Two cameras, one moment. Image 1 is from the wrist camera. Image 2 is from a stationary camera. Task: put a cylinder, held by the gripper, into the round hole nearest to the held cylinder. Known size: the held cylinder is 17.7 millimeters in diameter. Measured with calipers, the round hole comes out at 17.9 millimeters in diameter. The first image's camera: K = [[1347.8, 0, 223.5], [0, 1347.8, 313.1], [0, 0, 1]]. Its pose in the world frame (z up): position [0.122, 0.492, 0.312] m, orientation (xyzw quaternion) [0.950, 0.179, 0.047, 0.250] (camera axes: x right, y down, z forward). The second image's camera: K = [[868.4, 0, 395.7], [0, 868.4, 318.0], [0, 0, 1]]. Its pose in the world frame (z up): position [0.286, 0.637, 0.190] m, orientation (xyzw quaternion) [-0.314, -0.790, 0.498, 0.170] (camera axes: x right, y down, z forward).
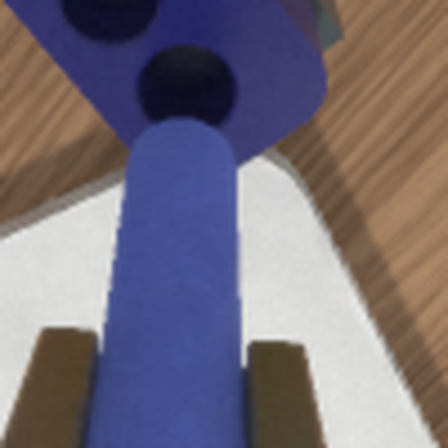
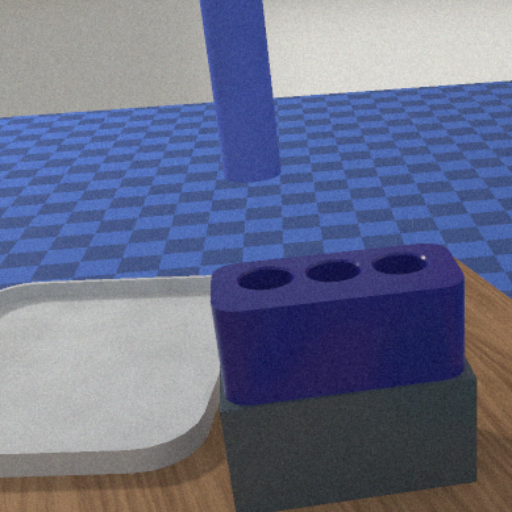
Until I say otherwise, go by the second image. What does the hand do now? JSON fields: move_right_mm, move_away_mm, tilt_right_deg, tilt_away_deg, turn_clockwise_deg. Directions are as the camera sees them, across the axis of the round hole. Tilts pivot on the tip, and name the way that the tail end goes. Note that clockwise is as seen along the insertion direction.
{"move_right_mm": 0.1, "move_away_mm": 0.0, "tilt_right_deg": 0, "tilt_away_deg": 0, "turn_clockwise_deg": 0}
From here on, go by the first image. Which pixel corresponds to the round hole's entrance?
[186, 92]
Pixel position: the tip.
[181, 169]
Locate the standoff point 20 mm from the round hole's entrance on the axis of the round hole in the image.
[183, 133]
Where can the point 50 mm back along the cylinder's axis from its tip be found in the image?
[173, 325]
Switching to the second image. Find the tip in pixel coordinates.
[252, 173]
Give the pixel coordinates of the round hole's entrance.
[265, 277]
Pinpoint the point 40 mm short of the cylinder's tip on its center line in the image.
[236, 40]
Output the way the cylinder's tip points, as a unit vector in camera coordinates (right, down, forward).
[0.05, 0.89, 0.45]
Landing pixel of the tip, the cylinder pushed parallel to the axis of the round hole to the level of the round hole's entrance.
[265, 277]
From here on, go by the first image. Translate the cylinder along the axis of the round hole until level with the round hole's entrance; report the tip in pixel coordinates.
[187, 92]
